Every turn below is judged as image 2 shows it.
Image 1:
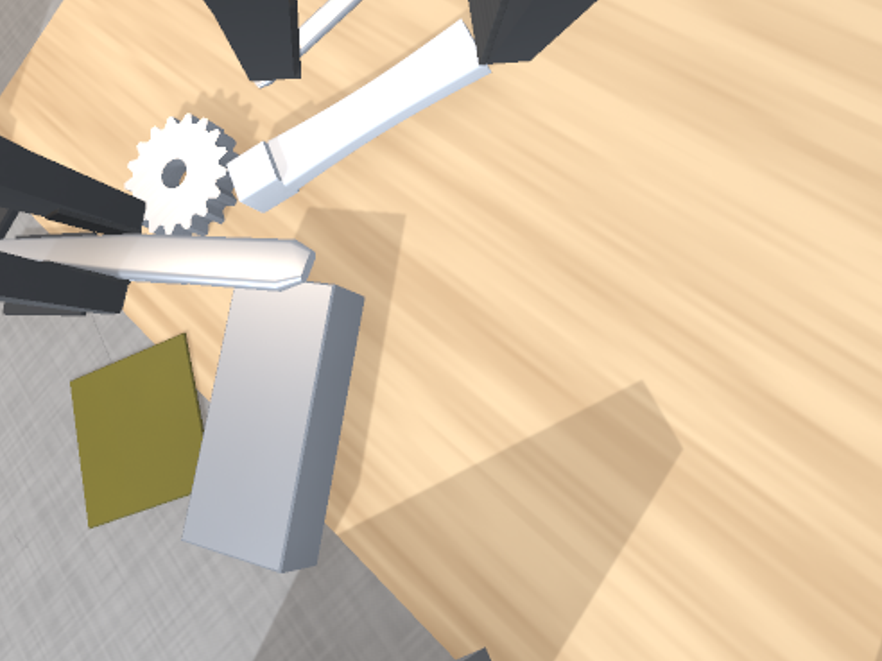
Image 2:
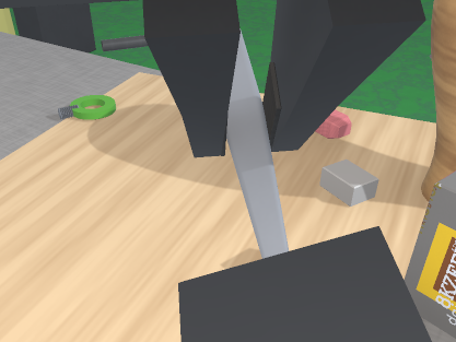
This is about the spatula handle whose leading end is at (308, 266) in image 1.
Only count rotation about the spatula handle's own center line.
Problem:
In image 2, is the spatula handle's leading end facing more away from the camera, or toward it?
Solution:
away

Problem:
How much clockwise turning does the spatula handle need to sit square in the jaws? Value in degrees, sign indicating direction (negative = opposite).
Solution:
17
